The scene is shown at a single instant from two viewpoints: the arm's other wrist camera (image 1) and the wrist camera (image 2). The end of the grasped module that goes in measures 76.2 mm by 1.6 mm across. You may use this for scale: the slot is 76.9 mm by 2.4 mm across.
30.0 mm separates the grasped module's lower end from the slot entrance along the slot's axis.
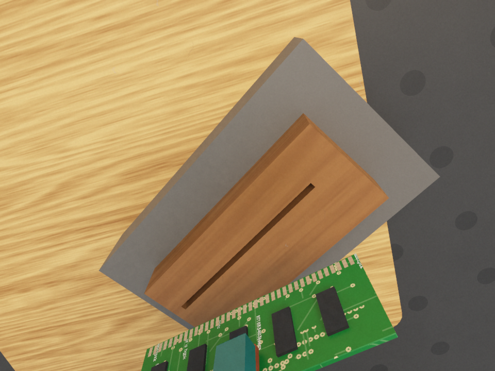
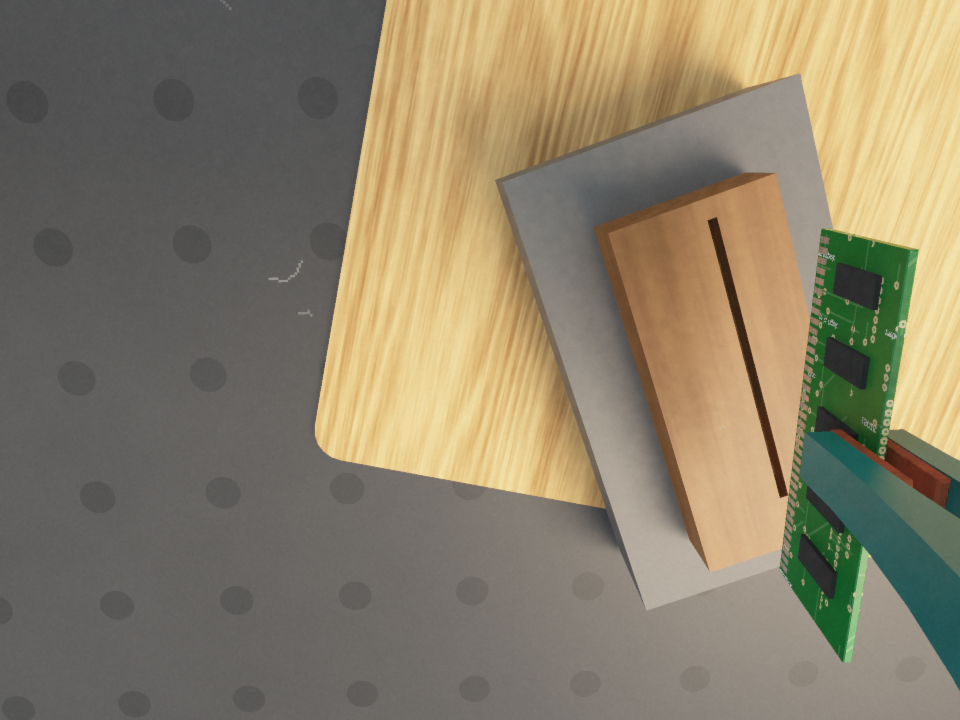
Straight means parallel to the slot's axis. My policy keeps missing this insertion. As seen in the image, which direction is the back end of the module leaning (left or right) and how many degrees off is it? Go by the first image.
Right, 3 degrees
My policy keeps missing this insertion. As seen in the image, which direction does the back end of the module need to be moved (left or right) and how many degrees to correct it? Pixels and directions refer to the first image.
Left, 3 degrees
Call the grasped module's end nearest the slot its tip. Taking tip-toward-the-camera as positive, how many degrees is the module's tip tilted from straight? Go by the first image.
2 degrees
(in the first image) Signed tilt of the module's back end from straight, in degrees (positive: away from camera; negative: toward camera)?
+2°
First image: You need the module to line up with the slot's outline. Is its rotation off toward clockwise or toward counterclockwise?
It's off toward clockwise.
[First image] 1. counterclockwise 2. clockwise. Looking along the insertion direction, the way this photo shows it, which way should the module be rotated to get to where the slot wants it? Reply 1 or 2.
1
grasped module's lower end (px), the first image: [246, 305]
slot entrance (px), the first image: [242, 251]
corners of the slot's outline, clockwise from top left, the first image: [182, 305], [308, 184], [313, 188], [186, 308]
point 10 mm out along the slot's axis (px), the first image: [242, 266]
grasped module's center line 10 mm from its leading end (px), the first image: [247, 330]
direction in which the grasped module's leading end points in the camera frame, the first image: [-0.03, -0.43, 0.90]
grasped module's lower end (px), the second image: [802, 411]
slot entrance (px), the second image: [750, 365]
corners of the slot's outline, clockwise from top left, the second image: [708, 224], [717, 220], [787, 492], [779, 495]
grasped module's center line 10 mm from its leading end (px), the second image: [823, 429]
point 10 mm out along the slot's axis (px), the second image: [767, 377]
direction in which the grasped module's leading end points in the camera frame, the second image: [0.01, -0.29, 0.96]
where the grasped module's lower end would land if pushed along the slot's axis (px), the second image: [744, 371]
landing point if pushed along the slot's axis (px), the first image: [247, 252]
